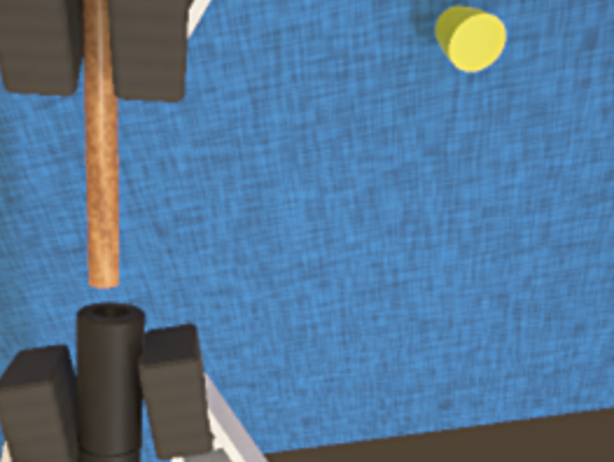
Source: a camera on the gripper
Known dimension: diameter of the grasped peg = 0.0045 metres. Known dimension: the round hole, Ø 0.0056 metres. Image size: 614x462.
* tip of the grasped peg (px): (103, 283)
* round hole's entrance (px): (111, 311)
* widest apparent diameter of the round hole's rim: 37 px
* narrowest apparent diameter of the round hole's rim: 11 px
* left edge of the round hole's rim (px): (92, 311)
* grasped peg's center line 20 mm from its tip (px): (101, 142)
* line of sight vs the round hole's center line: 72°
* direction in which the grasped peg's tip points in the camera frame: [-0.04, 0.94, 0.34]
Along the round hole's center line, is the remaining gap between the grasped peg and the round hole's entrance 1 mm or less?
no
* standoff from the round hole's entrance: 5 mm
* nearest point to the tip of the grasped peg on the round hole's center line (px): (111, 281)
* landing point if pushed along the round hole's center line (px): (103, 313)
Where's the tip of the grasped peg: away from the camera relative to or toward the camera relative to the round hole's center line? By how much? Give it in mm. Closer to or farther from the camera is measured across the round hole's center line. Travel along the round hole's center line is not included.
toward, 1 mm
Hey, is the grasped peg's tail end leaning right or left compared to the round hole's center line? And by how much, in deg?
left, 1°
